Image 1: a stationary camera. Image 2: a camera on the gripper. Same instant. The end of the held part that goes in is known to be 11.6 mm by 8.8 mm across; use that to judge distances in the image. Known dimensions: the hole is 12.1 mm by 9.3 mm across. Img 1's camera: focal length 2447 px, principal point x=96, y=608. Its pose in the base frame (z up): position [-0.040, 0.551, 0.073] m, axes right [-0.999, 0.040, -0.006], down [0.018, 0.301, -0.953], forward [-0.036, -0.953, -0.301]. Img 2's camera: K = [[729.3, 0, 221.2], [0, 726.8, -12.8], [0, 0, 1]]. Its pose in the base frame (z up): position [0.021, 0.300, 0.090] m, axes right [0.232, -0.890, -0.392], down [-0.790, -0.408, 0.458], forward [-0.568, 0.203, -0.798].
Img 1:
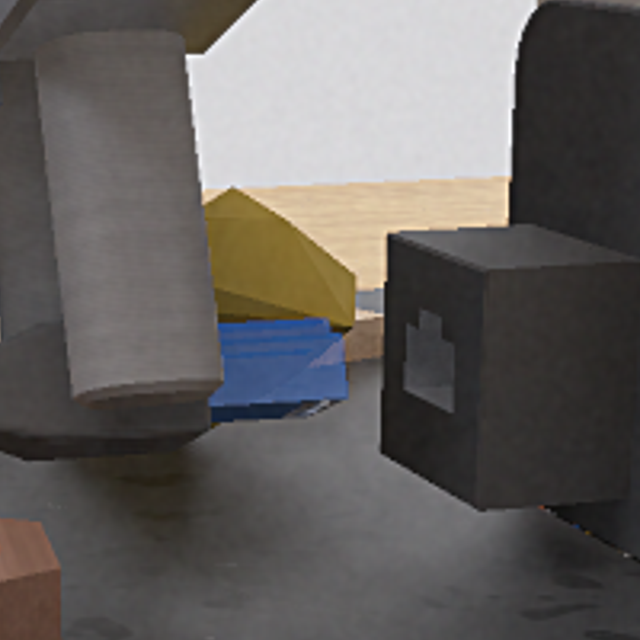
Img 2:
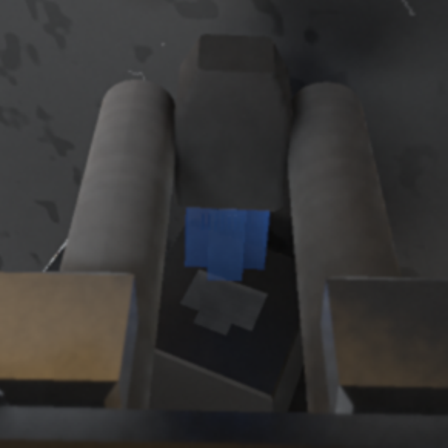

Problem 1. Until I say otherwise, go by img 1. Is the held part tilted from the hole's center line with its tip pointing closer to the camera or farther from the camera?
Closer

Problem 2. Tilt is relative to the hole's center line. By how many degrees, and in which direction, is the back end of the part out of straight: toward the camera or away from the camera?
2.1°, away from the camera

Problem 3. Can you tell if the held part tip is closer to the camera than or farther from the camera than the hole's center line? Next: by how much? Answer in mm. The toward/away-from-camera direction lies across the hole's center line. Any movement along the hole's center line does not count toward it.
0 mm

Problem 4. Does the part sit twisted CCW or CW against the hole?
It sits twisted 21.9° CCW.

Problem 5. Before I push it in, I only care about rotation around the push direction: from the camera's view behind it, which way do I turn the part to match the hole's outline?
Clockwise
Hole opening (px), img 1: x=429, y=367
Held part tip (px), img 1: x=328, y=375
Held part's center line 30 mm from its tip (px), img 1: x=43, y=392
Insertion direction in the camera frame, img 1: [0.96, -0.09, 0.27]
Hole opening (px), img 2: x=224, y=298
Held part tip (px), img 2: x=224, y=250
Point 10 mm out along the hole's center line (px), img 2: x=224, y=256
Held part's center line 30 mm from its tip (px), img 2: x=233, y=95
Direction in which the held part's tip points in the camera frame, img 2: [-0.04, 0.86, 0.51]
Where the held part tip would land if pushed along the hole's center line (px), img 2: x=224, y=298
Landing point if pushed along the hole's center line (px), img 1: x=429, y=368

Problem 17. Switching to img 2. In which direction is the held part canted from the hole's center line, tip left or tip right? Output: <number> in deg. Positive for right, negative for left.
-2.0

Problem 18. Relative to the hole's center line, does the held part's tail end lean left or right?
Right
